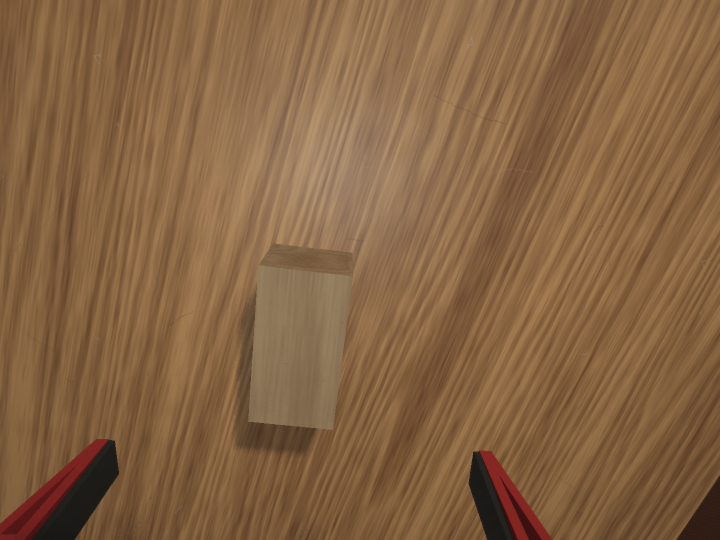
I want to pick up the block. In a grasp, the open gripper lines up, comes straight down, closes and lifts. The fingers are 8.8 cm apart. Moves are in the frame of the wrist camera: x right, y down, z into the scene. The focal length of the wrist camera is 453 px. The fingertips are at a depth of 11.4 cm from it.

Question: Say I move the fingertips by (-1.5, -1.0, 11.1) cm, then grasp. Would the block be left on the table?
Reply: No.

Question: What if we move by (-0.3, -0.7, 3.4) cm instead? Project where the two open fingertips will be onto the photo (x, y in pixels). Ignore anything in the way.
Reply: (163, 390) and (435, 399)

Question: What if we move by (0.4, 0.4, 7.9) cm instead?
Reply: (226, 389) and (433, 396)

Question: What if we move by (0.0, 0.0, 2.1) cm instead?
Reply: (155, 427) and (453, 436)

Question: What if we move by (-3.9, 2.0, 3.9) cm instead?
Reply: (64, 469) and (328, 476)

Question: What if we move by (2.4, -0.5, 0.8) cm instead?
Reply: (223, 426) and (549, 436)

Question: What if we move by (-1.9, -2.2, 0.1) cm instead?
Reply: (41, 367) and (394, 380)

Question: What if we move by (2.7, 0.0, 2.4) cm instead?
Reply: (250, 424) and (538, 433)

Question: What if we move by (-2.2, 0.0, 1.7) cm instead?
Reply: (71, 432) and (381, 441)
